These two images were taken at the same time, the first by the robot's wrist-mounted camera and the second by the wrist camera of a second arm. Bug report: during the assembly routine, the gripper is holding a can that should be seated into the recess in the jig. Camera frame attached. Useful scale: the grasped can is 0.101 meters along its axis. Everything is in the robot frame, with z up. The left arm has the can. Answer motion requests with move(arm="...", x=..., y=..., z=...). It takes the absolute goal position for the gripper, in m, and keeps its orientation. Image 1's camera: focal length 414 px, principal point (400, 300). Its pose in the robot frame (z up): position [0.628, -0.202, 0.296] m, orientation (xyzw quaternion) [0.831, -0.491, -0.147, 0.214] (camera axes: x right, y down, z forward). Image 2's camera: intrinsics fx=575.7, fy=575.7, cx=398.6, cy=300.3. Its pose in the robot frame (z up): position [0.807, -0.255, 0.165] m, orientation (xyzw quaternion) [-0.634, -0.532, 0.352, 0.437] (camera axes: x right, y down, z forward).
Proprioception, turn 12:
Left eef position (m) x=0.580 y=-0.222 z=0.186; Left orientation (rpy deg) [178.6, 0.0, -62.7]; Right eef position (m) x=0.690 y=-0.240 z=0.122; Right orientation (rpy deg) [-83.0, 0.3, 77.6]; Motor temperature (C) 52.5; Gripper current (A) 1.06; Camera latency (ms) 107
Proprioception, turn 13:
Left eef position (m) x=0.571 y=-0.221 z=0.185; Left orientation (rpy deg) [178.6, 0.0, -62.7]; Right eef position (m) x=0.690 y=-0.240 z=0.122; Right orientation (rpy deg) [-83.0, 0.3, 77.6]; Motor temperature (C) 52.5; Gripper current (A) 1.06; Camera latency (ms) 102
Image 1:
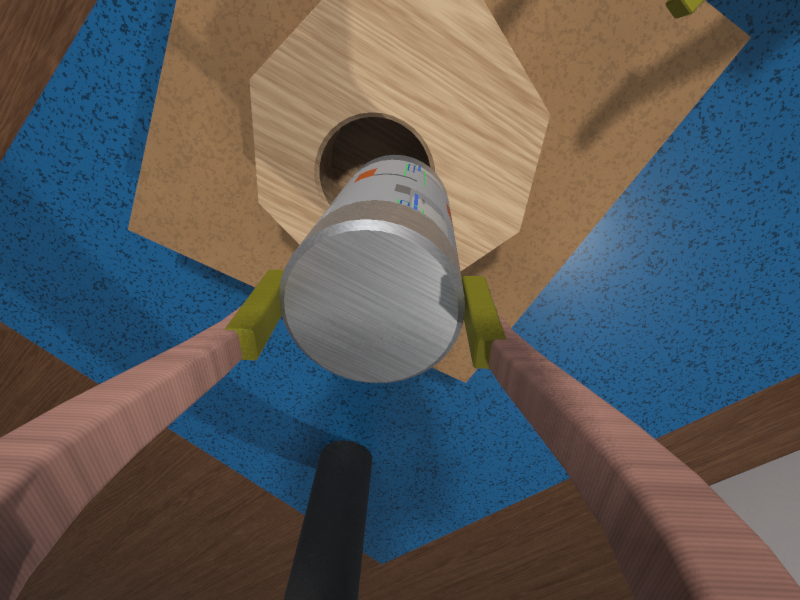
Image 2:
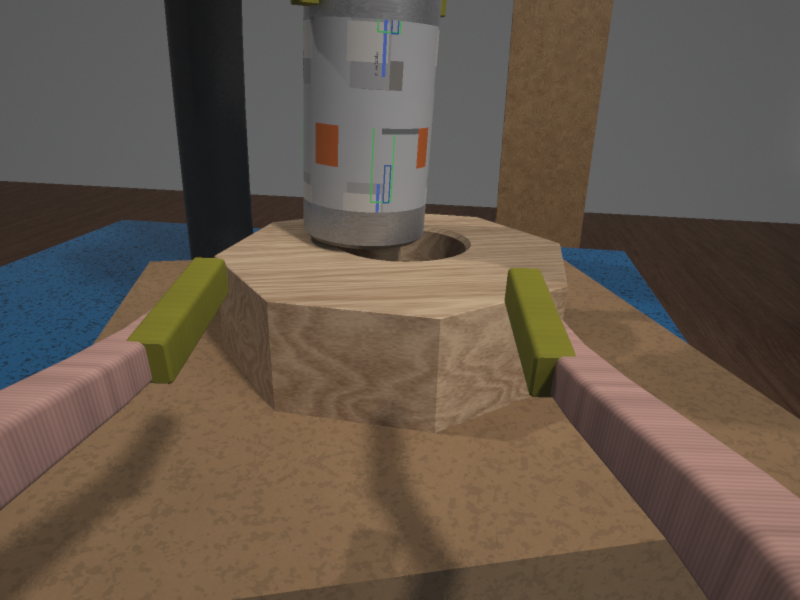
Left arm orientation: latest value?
[178.6, 0.0, -62.7]
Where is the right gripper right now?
x=0.690 y=-0.240 z=0.122
